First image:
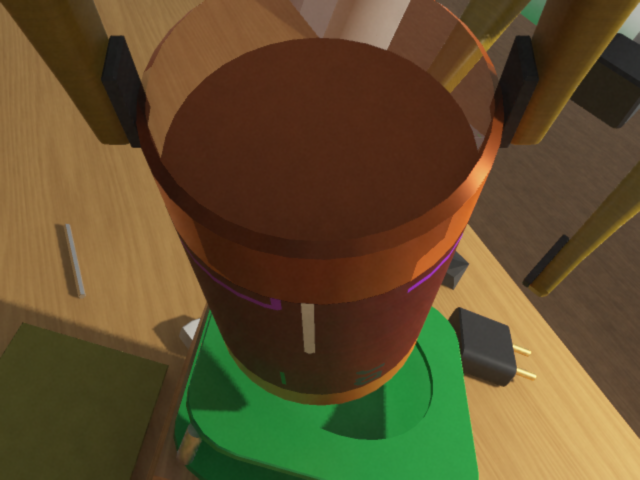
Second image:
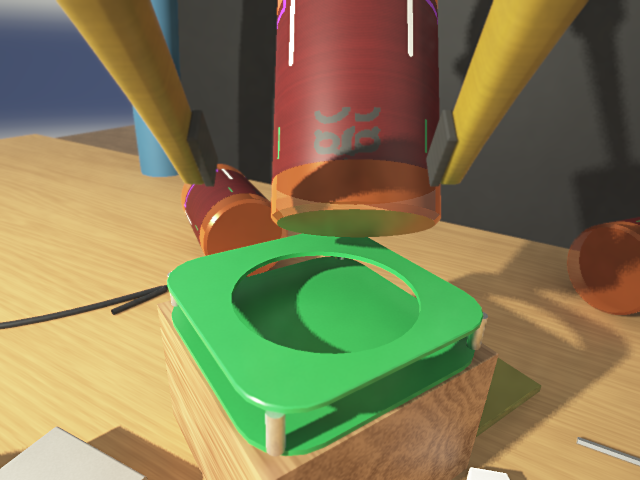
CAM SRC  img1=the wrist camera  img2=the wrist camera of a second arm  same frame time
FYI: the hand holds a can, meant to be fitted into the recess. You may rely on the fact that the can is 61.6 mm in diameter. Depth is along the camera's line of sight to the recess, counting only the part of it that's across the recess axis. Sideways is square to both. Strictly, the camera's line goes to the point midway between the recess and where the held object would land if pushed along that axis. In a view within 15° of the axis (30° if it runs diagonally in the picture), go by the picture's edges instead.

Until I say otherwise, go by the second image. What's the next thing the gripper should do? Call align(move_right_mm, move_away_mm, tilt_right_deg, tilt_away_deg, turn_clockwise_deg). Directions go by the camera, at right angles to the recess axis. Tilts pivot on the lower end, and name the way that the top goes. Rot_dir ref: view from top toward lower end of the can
align(-8.8, -14.3, 3, -33, 0)
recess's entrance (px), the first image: [342, 351]
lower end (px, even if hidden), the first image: [320, 305]
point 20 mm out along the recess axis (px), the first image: [366, 311]
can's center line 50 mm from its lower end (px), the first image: [320, 228]
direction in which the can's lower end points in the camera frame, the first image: [0.00, 0.46, 0.89]
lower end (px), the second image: [354, 225]
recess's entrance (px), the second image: [326, 292]
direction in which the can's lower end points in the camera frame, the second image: [-0.02, 0.99, -0.12]
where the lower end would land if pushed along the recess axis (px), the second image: [350, 275]
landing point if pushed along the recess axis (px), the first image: [296, 349]

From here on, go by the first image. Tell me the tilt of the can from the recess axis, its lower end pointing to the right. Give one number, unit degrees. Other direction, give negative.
8

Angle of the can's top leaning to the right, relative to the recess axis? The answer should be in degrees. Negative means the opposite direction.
-8
